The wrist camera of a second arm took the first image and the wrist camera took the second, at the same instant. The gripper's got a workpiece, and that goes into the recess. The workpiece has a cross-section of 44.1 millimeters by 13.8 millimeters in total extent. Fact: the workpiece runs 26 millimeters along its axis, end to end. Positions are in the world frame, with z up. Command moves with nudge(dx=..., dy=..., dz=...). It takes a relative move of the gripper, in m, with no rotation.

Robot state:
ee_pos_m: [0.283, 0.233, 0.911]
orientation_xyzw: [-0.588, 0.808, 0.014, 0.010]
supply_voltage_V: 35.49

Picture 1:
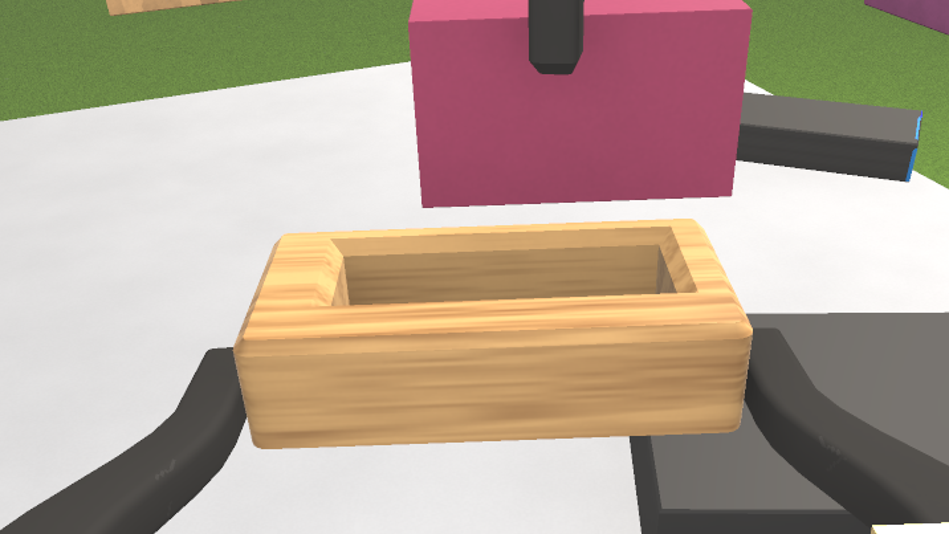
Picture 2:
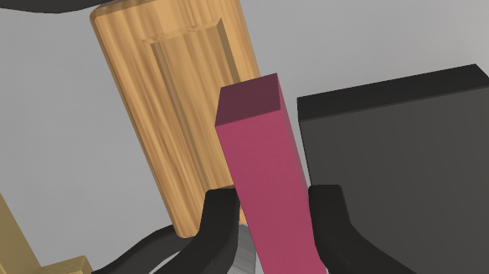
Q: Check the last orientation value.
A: [-0.588, 0.808, 0.014, 0.010]
